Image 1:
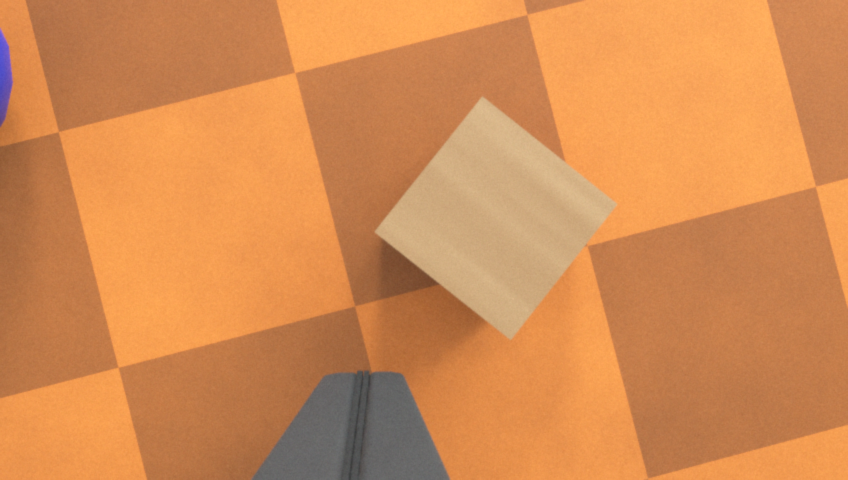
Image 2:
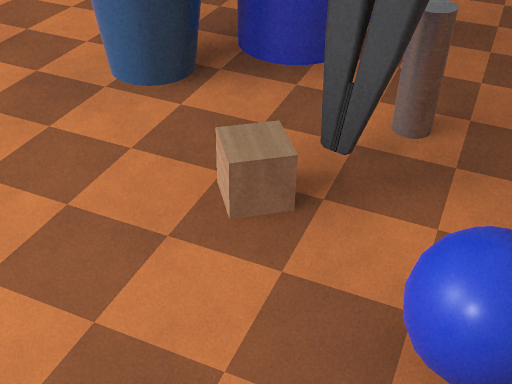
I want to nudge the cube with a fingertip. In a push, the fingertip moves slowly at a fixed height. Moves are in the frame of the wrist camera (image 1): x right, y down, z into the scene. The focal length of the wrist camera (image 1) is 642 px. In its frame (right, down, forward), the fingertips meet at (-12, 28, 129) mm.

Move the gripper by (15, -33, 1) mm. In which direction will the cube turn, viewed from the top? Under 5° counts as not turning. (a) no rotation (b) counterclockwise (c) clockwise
c

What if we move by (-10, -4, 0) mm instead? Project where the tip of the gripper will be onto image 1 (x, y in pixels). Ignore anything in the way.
(313, 357)

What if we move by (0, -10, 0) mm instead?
(363, 329)

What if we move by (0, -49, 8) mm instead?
(367, 140)

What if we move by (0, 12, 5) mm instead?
(365, 433)
